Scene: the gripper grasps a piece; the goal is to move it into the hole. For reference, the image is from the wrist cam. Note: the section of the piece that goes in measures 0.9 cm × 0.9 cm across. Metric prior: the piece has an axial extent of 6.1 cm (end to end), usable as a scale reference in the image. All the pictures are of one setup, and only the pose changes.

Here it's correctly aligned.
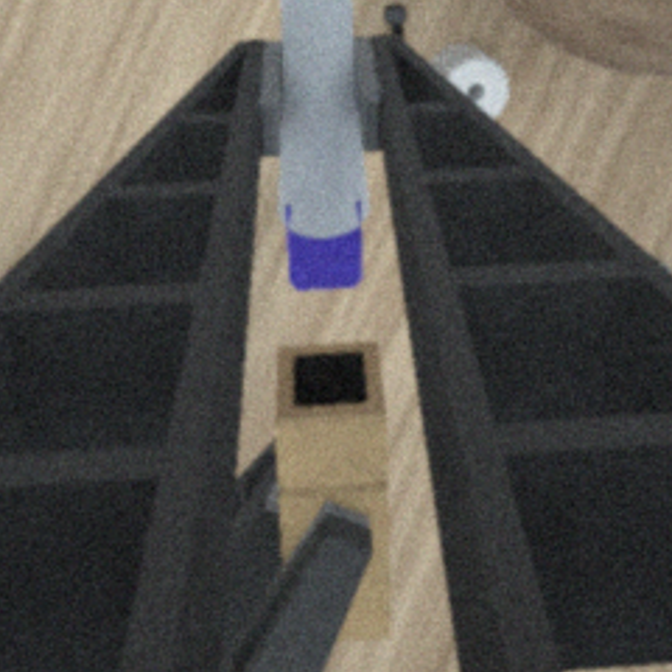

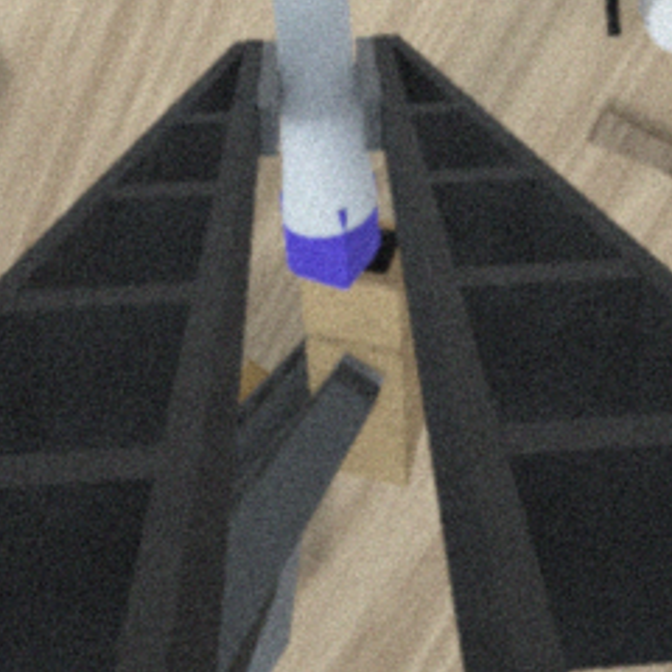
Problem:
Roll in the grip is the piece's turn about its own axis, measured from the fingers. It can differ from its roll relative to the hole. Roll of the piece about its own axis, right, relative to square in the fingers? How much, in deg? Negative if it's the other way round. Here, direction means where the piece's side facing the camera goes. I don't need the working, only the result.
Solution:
-31
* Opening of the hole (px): (362, 247)
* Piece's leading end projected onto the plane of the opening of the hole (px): (338, 303)

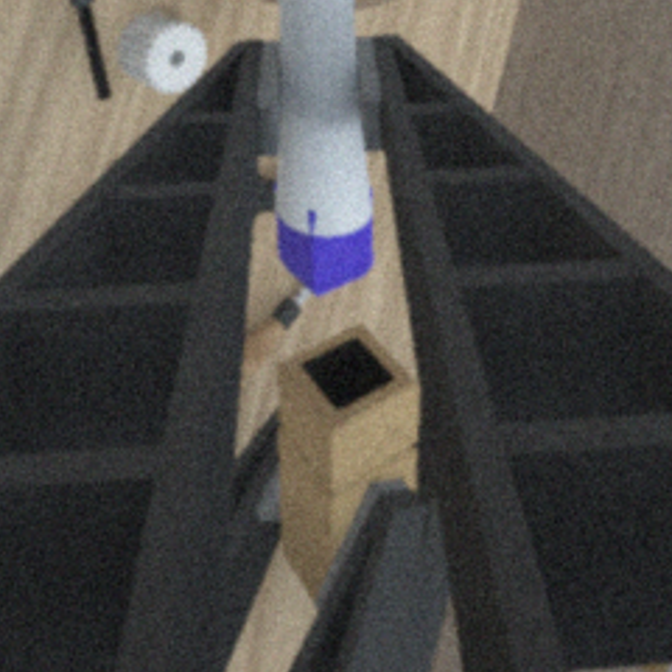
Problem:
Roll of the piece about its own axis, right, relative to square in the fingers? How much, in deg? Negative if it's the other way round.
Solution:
32
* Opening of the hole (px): (347, 371)
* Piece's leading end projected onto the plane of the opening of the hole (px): (325, 383)

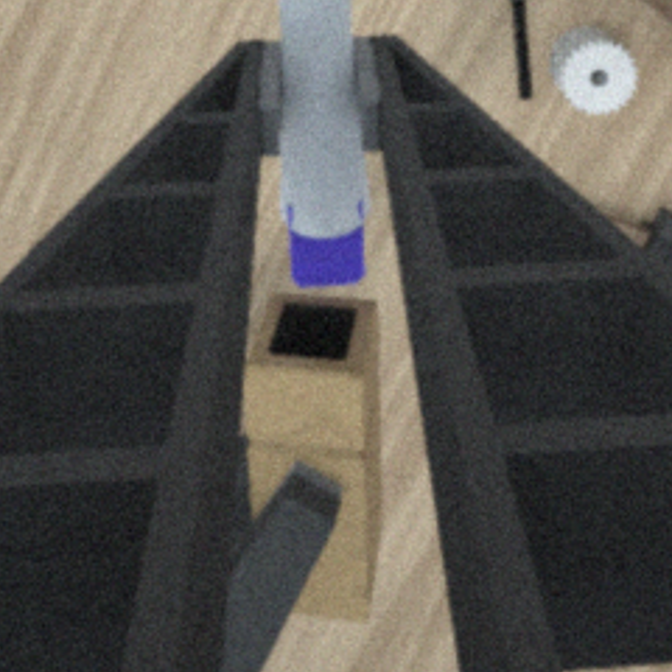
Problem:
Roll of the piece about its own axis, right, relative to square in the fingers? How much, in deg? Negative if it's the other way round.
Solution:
0
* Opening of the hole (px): (313, 330)
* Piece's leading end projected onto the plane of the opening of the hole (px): (329, 290)

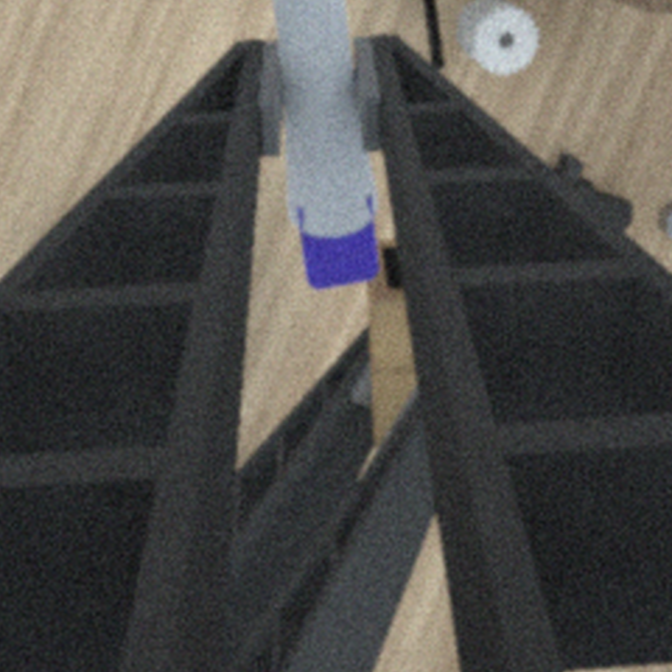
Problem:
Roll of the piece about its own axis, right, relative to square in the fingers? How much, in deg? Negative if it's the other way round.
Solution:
5
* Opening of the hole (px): (419, 264)
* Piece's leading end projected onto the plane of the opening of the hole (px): (342, 301)

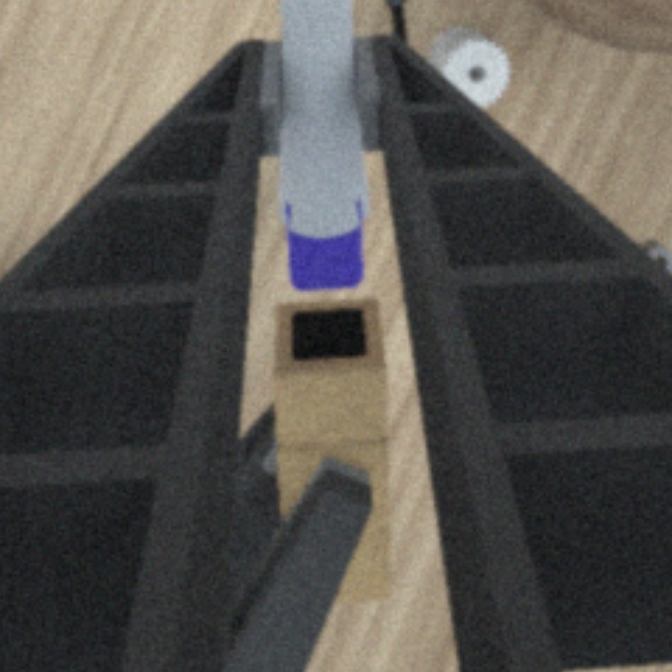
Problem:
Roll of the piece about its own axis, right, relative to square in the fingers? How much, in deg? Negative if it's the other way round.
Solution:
0
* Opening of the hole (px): (328, 333)
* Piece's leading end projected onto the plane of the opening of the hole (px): (328, 333)
